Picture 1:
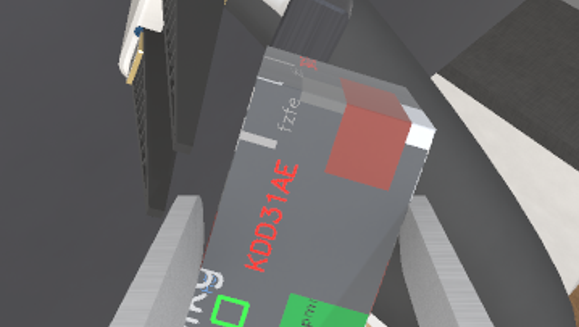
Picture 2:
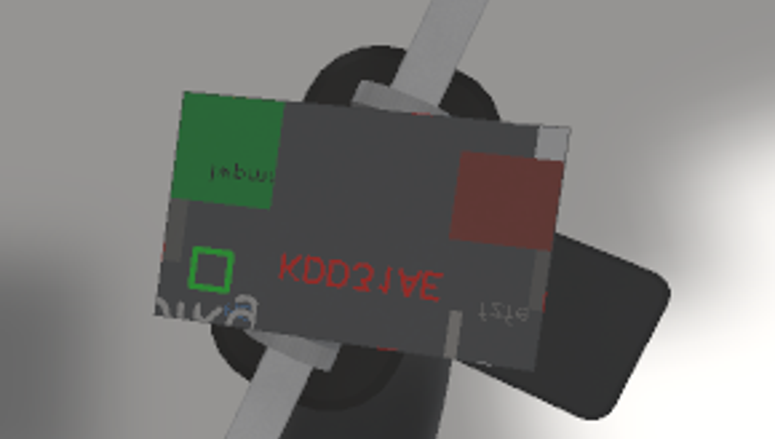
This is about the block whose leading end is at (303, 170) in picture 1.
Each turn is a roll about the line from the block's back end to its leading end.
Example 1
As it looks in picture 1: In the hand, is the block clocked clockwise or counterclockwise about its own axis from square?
clockwise

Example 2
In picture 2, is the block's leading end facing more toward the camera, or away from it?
toward

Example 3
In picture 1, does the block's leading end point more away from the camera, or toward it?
away
